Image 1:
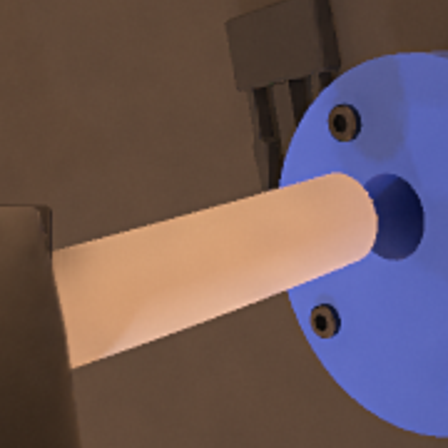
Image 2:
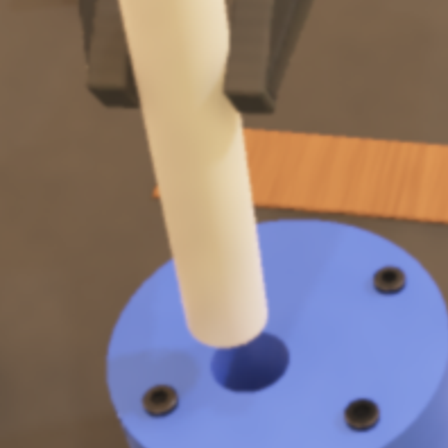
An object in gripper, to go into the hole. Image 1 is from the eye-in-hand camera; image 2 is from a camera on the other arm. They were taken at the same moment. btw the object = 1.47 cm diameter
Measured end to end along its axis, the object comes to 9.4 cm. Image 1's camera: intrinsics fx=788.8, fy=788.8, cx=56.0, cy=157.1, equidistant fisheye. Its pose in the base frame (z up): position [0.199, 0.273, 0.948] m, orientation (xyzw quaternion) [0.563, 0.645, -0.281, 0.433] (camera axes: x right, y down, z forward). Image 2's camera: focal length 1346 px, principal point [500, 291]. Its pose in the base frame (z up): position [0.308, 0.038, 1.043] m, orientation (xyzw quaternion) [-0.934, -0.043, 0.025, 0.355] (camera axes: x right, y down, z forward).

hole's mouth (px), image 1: [389, 217]
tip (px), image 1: [345, 216]
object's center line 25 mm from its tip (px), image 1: [230, 256]
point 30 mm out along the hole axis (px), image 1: [266, 252]
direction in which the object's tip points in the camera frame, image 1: [0.87, -0.18, 0.45]
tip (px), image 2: [227, 320]
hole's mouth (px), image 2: [250, 361]
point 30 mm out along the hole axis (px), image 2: [223, 255]
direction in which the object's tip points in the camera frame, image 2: [-0.04, 0.66, 0.75]
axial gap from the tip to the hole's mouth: 0.0122 m
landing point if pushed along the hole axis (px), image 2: [238, 360]
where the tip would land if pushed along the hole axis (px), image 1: [390, 204]

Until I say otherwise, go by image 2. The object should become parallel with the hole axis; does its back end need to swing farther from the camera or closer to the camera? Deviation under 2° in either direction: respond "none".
none

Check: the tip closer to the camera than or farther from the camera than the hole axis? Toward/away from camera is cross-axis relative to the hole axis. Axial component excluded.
farther

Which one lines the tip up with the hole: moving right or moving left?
right

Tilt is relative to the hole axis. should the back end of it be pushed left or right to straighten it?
left

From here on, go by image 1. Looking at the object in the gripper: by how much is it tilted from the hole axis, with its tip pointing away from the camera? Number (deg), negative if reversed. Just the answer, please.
-1
